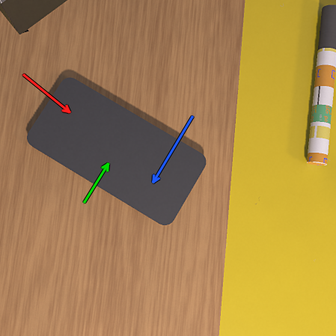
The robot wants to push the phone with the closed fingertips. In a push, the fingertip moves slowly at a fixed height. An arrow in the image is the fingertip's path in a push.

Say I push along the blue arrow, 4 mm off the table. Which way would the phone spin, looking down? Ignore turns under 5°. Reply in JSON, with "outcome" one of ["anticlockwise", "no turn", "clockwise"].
{"outcome": "clockwise"}
